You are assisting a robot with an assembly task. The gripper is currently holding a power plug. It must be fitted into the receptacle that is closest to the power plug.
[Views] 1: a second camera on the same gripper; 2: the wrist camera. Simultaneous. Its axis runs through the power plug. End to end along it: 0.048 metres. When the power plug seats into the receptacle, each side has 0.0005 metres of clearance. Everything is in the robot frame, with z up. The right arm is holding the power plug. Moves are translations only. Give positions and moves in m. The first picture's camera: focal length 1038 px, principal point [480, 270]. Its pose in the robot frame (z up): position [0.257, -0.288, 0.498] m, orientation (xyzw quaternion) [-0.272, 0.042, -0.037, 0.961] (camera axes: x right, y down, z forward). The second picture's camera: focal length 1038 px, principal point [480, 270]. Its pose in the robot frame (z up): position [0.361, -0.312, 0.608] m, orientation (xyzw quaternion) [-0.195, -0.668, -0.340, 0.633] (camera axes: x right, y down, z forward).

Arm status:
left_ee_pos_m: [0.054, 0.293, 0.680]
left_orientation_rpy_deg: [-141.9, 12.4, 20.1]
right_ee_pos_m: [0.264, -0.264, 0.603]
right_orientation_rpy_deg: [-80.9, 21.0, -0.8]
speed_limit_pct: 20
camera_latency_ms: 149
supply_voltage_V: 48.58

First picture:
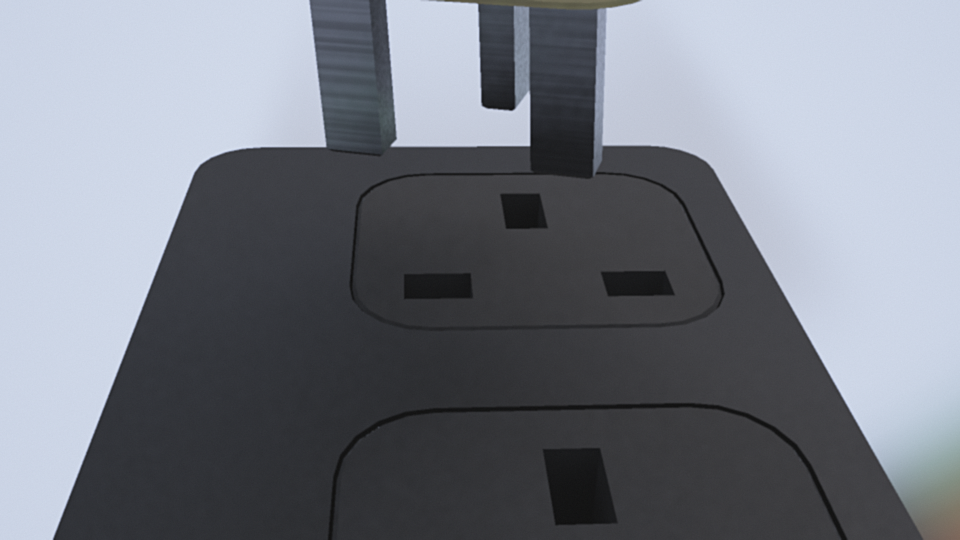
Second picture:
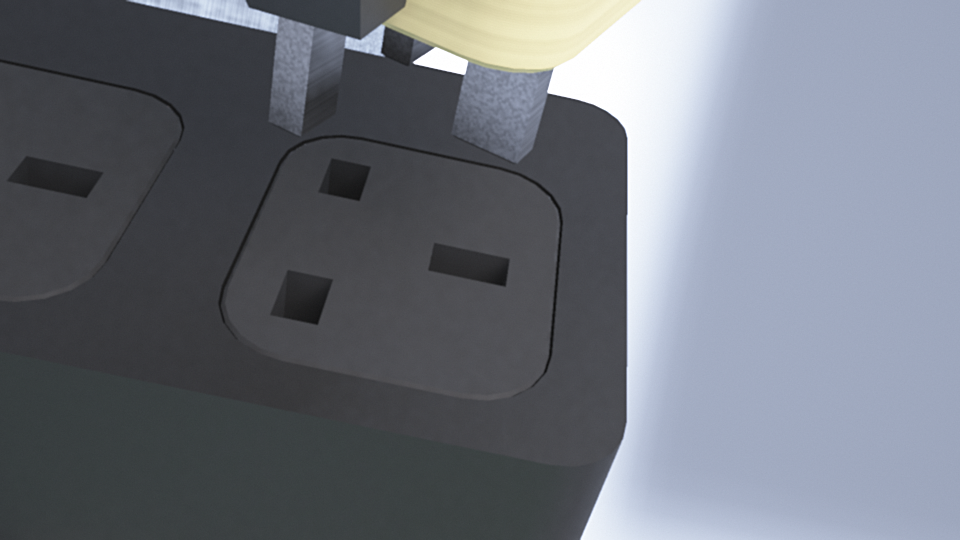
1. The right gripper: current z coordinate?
0.603
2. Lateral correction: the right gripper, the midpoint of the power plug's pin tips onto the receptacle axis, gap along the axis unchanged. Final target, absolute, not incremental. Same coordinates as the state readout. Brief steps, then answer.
Now at [0.264, -0.264, 0.603]
Move by [0.005, 0.000, 0.000]
x: 0.264 + 0.005 = 0.269
y: -0.264 + 0.000 = -0.264
z: 0.603 + 0.000 = 0.603
Final answer: [0.269, -0.264, 0.603]
